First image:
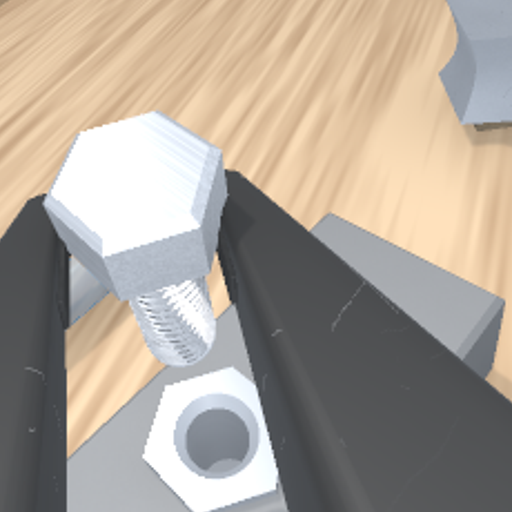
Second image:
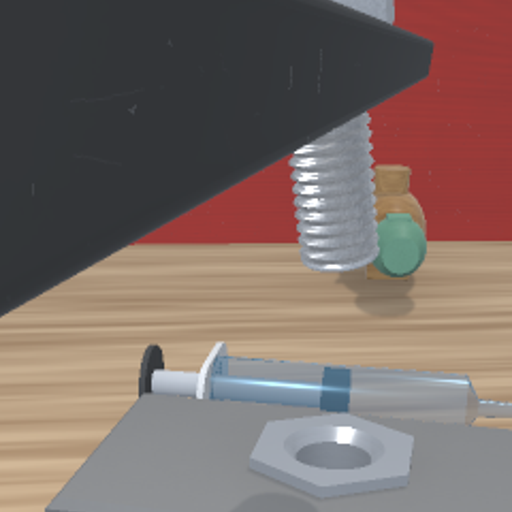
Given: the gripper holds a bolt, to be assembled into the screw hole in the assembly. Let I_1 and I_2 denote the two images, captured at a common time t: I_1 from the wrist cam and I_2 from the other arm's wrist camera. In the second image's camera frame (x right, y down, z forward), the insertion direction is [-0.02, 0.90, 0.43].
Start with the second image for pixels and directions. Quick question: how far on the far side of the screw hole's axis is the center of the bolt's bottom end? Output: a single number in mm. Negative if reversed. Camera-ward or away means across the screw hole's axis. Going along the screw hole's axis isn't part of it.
1.6
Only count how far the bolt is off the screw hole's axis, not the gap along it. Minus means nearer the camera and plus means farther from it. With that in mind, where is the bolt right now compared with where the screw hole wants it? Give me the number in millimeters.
+1.6 mm
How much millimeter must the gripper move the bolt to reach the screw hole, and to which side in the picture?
0.8 mm to the right
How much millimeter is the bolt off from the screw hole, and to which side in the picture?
0.8 mm to the left
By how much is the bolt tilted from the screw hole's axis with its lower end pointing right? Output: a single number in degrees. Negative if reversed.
8
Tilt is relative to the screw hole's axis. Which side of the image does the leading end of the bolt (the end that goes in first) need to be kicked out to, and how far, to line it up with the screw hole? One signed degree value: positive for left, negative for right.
8°
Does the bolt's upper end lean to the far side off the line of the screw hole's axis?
No
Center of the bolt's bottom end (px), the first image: (180, 332)
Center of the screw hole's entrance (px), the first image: (215, 433)
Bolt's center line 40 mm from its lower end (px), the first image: (134, 181)
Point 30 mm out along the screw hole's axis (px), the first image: (192, 335)
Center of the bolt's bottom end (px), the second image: (339, 257)
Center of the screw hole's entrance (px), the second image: (334, 446)
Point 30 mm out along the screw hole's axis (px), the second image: (345, 263)
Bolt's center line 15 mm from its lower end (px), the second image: (330, 157)
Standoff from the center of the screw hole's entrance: 30.4 mm
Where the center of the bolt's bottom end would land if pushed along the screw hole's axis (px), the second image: (329, 442)
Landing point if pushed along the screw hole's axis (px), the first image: (206, 432)
